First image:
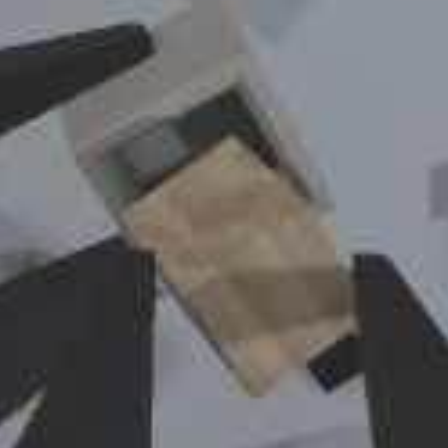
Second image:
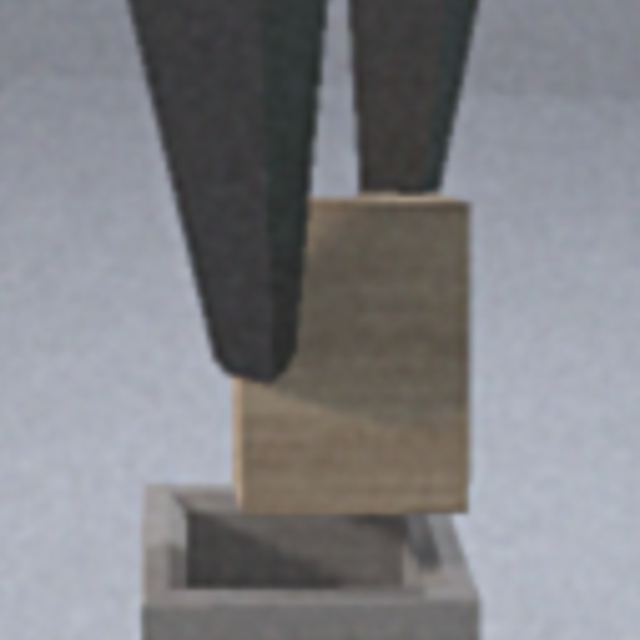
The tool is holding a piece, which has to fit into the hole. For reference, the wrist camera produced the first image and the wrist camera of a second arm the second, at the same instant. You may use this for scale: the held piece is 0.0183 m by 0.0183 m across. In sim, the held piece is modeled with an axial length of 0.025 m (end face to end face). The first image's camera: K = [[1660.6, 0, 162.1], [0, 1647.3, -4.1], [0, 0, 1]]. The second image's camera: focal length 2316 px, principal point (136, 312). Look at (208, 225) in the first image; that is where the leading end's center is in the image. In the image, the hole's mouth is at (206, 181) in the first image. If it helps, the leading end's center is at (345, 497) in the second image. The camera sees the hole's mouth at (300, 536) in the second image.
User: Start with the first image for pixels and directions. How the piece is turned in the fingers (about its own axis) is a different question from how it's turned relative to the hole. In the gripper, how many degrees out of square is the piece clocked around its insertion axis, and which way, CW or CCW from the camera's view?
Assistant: 32° CCW

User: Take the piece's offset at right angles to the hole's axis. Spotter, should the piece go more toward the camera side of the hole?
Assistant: Yes

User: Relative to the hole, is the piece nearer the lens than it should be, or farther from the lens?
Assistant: Farther

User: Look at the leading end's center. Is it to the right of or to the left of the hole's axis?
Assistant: Left

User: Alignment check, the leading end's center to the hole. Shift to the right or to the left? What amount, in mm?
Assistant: Right, 1.9 mm

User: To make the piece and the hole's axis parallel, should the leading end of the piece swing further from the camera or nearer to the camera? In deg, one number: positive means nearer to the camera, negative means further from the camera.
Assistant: 2

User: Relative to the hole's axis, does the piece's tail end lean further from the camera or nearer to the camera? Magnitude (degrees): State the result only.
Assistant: Nearer, 2 deg

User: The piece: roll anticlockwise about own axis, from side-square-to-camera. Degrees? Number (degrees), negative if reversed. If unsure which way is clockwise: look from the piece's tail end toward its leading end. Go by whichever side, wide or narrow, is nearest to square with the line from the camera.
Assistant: -9

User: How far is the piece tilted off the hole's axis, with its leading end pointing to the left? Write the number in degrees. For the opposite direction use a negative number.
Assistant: 12

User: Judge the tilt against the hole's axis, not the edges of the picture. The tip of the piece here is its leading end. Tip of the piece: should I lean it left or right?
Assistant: Right.
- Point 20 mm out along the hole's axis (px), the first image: (233, 253)
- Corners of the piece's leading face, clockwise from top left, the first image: (118, 215), (231, 134), (294, 235), (185, 314)
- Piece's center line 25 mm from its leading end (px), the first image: (281, 303)
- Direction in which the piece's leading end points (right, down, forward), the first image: [-0.32, -0.25, 0.91]
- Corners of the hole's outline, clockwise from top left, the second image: (184, 496), (403, 493), (428, 579), (187, 582)
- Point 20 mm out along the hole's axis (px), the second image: (301, 313)
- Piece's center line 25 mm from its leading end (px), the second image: (345, 201)
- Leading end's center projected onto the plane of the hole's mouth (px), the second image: (344, 546)
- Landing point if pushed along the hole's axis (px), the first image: (202, 209)

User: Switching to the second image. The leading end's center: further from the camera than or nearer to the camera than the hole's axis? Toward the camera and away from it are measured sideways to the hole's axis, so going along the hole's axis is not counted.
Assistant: Nearer

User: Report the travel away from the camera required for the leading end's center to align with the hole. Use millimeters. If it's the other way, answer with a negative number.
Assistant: 2.3
